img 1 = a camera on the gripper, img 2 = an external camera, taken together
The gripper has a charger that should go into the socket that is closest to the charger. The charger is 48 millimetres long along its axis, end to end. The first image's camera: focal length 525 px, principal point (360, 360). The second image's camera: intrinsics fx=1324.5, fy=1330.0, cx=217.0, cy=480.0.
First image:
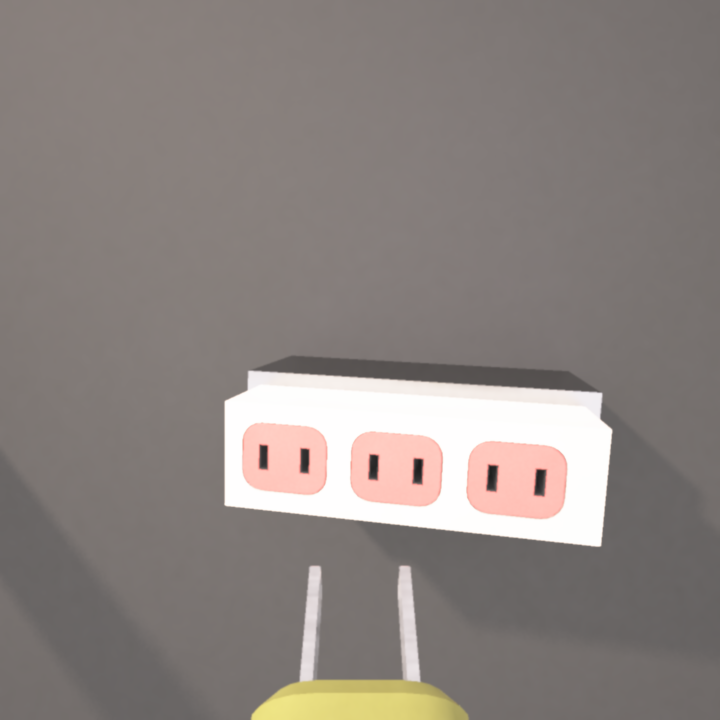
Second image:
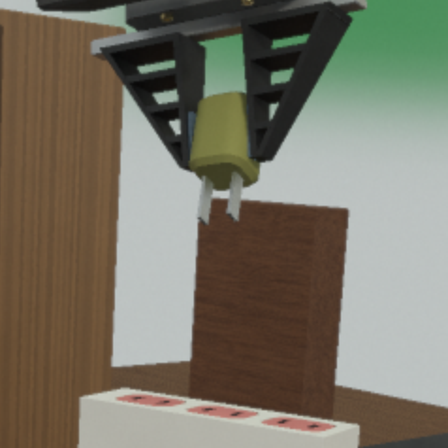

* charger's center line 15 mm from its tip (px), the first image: (360, 689)
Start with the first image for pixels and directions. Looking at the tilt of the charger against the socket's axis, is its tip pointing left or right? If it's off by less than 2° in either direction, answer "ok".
left
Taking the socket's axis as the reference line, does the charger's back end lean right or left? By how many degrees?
right, 17.0°
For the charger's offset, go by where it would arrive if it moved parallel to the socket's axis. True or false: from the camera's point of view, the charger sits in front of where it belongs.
True
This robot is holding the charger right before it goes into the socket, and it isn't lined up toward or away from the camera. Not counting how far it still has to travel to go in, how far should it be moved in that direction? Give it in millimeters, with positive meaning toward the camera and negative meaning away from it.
-8.8 mm
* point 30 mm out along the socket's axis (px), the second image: (226, 335)
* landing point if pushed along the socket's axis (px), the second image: (205, 413)
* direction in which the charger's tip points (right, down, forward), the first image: [0.00, -0.57, 0.82]
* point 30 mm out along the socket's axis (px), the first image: (381, 511)
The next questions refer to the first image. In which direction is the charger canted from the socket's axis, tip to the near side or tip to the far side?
near side
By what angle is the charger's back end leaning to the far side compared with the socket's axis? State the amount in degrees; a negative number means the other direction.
+24.9
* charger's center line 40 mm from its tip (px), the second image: (230, 125)
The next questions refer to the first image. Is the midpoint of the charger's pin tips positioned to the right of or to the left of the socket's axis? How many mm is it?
right, 0.2 mm
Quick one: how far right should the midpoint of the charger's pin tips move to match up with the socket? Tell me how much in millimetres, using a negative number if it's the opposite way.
-0.2
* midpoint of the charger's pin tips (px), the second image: (216, 220)
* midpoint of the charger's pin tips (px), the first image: (360, 577)
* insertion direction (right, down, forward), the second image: [-0.06, 0.97, 0.23]
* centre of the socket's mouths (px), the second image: (222, 411)
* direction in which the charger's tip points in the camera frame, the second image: [-0.13, 0.95, -0.28]
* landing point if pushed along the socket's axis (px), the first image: (406, 441)
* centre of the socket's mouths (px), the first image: (395, 469)
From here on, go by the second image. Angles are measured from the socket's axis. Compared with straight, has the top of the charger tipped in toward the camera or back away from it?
It has tipped 29.5 degrees back away from the camera.
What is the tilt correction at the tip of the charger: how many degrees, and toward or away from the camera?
29.5° away from the camera
